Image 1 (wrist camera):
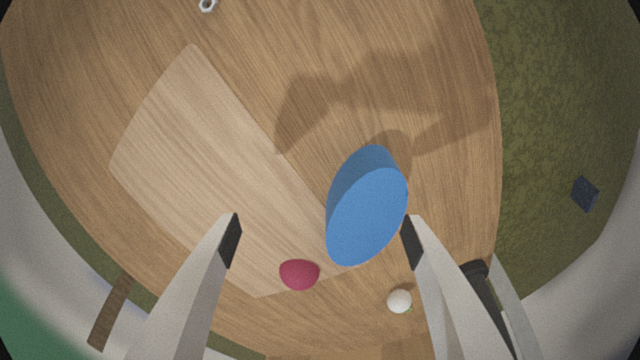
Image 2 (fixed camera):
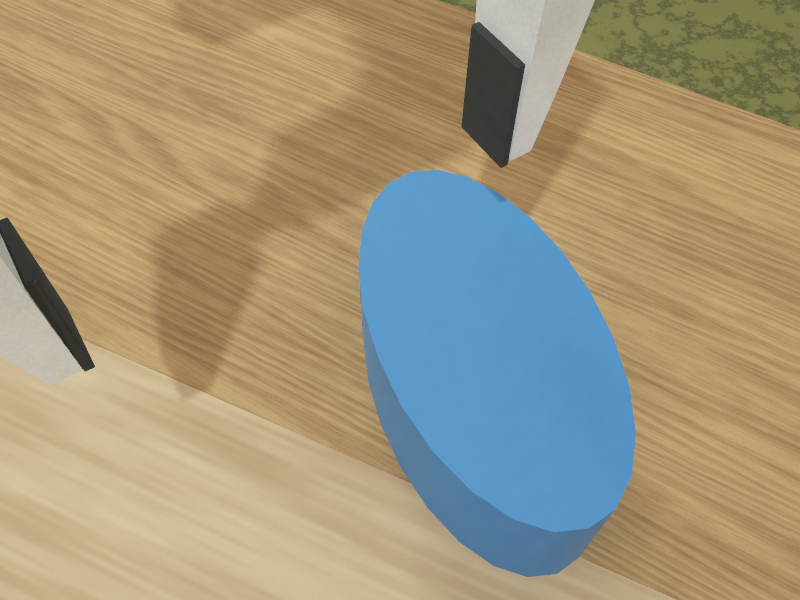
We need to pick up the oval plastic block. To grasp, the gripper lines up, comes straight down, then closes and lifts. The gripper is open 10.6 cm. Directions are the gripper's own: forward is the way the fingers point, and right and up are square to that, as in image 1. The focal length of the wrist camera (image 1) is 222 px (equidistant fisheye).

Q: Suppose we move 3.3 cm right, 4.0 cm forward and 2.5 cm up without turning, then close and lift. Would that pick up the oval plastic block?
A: No

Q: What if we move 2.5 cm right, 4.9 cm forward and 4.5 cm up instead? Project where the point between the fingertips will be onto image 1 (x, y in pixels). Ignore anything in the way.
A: [357, 129]

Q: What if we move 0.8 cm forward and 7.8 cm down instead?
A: [320, 279]

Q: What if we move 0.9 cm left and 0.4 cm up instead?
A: [307, 220]

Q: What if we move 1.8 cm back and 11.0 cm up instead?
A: [322, 21]
